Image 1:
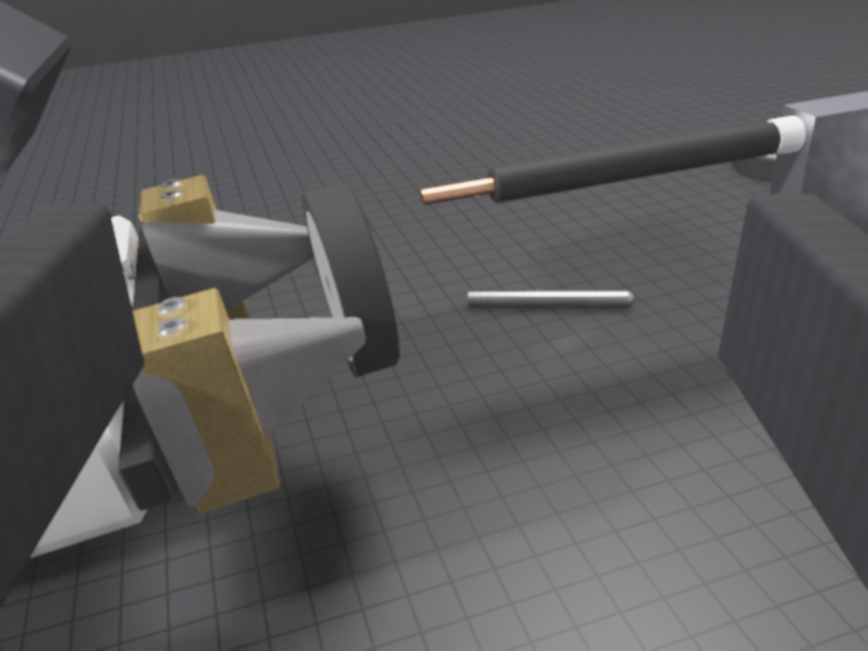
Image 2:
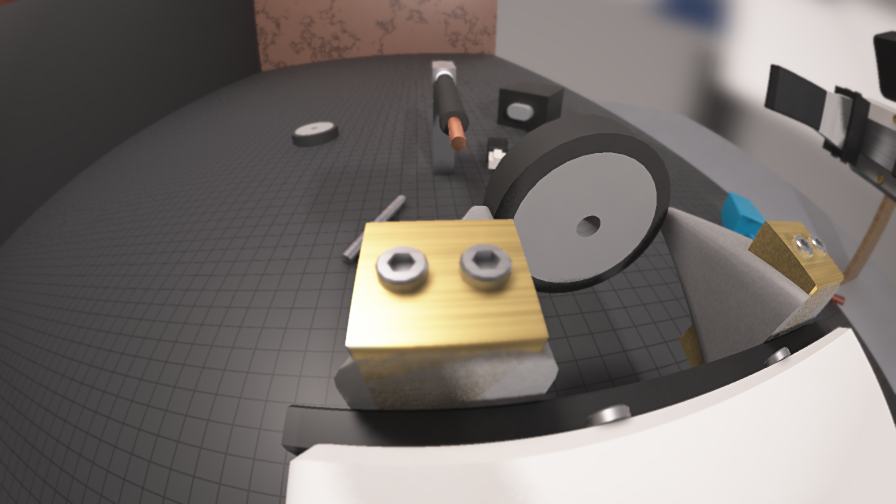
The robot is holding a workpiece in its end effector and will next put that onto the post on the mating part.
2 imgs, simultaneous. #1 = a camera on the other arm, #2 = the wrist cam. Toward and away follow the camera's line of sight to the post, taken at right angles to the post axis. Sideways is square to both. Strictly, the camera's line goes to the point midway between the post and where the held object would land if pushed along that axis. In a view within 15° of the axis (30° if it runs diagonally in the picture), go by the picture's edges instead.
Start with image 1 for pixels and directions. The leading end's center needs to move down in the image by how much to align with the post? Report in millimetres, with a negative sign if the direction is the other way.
-16.9

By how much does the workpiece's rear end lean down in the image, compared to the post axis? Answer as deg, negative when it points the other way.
5.0

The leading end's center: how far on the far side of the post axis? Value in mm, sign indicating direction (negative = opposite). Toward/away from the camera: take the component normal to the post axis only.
-21.6

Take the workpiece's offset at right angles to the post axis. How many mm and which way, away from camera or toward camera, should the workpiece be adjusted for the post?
21.6 mm away from the camera.

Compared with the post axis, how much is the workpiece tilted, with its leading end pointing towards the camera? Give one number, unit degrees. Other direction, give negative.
-0.7

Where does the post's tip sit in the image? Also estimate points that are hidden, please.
(422, 197)

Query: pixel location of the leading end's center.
(371, 275)

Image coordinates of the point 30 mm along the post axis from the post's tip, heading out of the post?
(311, 216)

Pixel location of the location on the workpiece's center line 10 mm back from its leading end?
(331, 286)

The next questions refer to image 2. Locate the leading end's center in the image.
(571, 199)

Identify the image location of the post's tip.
(458, 143)

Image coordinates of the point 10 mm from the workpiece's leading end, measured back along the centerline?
(587, 225)

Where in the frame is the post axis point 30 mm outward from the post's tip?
(469, 195)

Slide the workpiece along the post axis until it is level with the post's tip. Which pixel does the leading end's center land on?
(548, 166)

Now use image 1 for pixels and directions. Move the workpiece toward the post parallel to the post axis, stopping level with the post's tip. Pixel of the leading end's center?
(451, 259)

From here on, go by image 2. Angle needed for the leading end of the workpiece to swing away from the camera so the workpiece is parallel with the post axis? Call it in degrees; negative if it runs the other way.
5.0

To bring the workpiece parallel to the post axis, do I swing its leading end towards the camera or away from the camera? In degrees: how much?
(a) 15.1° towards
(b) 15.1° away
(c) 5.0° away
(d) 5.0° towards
c
